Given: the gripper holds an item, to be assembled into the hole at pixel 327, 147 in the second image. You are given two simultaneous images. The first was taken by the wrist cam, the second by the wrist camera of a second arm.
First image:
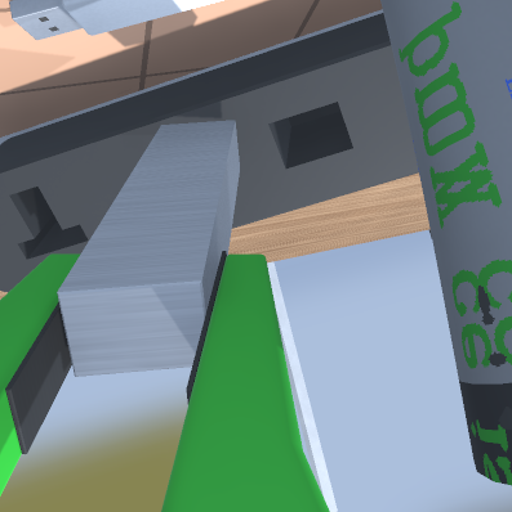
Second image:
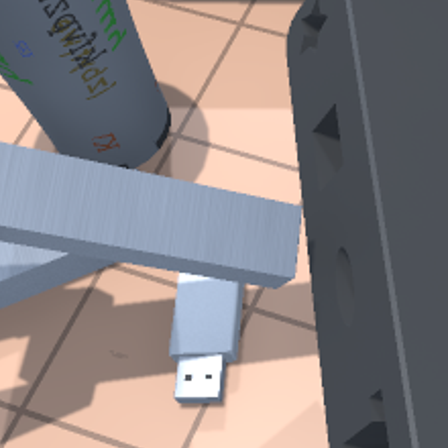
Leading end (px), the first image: (201,146)
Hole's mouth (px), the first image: (311,136)
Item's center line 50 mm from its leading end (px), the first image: (176,219)
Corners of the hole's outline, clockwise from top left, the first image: (268,123), (337,101), (353,148), (285,169)
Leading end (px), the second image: (290,248)
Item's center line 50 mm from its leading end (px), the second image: (86,208)
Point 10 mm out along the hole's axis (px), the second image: (292,140)
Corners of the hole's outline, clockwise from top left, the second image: (335,102), (343,164), (319,192), (312,131)
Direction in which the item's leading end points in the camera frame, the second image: [0.87, 0.20, 0.45]
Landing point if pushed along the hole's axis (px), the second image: (322,252)
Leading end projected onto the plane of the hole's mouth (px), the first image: (206,134)

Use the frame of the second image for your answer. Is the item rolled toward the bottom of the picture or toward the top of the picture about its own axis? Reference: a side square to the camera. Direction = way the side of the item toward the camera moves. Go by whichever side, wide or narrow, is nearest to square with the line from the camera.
Up

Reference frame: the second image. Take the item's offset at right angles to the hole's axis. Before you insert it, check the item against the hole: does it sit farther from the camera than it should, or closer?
Closer

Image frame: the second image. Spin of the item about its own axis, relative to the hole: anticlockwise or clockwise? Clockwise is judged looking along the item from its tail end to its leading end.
Clockwise

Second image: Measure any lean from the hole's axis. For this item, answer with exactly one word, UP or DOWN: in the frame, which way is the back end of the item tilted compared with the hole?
UP

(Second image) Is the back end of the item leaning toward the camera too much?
No

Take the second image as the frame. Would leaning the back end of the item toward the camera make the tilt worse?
No

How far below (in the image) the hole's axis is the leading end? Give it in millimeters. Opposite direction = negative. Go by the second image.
+27

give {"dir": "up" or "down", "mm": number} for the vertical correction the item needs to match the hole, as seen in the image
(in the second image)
{"dir": "up", "mm": 27}
